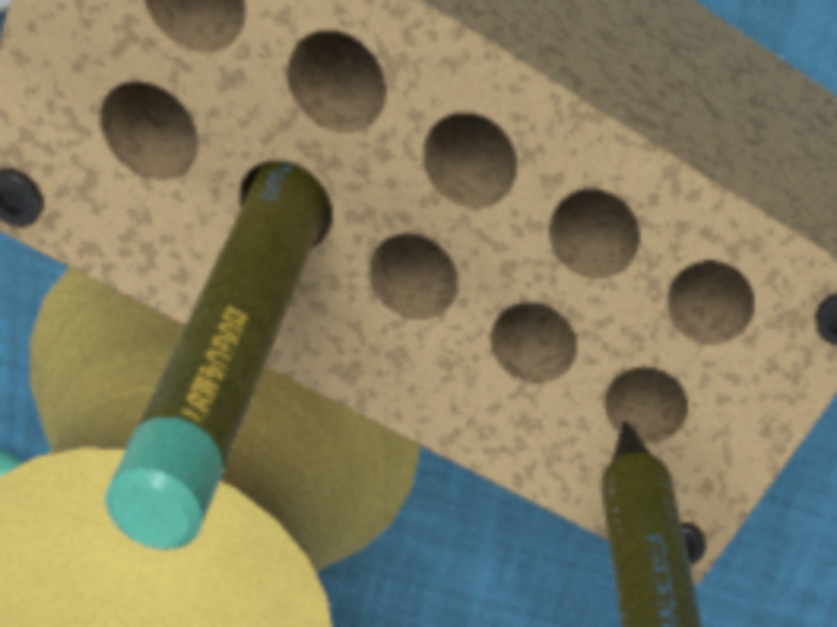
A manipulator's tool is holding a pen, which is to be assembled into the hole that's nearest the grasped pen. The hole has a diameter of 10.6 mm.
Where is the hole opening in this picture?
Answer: [646, 405]

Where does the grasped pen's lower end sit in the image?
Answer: [625, 424]

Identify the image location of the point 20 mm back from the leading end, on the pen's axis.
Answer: [642, 515]

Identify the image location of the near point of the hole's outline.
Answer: [649, 366]

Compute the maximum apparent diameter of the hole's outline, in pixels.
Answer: 84 px

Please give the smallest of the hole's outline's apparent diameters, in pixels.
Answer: 76 px

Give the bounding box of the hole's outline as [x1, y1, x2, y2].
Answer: [604, 366, 687, 442]

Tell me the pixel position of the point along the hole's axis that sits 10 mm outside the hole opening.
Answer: [643, 447]

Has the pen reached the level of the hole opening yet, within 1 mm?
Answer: No

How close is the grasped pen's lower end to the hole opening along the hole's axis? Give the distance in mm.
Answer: 9.7 mm

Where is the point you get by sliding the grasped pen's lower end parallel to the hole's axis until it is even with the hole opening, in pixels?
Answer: [629, 383]

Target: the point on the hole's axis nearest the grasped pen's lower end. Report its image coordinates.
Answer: [643, 446]

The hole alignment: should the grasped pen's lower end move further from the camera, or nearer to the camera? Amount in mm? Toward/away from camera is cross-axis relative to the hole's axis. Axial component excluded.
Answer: Further, 2.8 mm

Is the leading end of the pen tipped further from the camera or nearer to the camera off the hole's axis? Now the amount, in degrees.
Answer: Further, 1°

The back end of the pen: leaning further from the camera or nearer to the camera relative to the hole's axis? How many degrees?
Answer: Nearer, 1°

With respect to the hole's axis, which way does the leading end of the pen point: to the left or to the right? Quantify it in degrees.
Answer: Left, 8°

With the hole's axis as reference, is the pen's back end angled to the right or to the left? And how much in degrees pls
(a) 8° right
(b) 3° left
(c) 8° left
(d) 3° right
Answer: a
